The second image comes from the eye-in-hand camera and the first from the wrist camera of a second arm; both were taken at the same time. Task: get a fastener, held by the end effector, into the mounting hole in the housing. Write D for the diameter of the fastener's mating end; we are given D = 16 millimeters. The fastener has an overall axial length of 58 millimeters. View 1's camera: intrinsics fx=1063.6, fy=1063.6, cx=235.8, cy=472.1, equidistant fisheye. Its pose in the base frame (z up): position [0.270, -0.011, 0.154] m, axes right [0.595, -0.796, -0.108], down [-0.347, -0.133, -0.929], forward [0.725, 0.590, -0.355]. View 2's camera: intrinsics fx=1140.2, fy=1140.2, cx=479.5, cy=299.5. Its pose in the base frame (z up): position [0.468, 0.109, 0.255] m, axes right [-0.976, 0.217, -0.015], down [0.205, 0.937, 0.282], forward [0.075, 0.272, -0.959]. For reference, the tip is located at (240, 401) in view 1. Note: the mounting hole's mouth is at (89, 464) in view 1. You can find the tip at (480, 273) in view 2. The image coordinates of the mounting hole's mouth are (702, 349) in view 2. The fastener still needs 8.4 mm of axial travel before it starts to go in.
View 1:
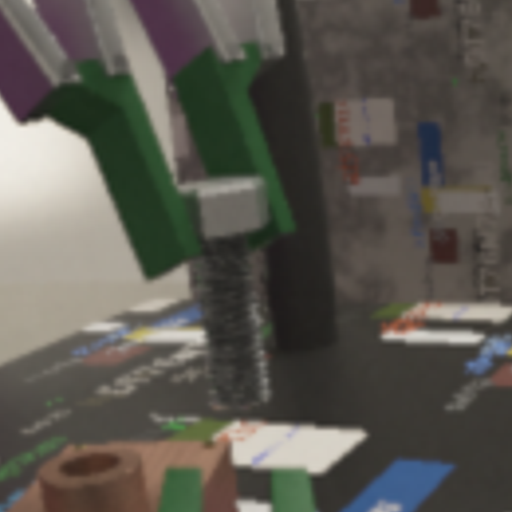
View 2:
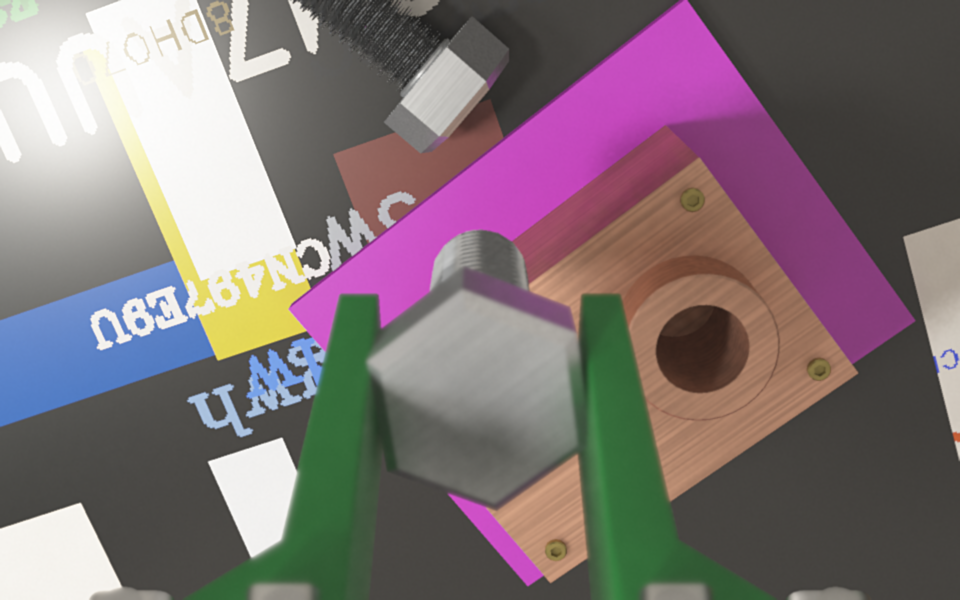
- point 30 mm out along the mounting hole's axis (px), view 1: (71, 353)
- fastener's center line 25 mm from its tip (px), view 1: (228, 310)
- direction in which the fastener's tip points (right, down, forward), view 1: [0.13, 0.93, 0.35]
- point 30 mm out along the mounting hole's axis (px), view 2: (736, 413)
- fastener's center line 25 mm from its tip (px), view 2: (480, 320)
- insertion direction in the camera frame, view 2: [0.02, -0.28, 0.96]
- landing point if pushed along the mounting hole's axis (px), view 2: (480, 261)
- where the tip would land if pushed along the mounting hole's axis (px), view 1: (244, 431)
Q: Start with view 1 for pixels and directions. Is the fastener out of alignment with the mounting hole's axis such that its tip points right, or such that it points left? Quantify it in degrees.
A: 1.2° right
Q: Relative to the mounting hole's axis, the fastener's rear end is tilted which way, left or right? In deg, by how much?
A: 1.2° left
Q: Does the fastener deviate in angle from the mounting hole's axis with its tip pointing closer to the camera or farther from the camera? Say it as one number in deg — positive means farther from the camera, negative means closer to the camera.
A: -0.2
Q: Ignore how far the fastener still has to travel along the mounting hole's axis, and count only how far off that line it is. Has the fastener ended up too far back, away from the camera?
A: Yes
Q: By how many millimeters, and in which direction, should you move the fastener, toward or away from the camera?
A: 9.2 mm toward the camera
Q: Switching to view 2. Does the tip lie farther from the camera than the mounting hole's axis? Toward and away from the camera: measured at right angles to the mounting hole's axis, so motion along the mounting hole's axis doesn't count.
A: no
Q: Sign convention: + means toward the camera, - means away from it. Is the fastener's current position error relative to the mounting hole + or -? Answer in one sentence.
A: The error is +.
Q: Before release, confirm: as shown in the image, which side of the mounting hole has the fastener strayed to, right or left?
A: Left
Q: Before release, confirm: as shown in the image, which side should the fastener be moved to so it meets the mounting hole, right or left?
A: Right
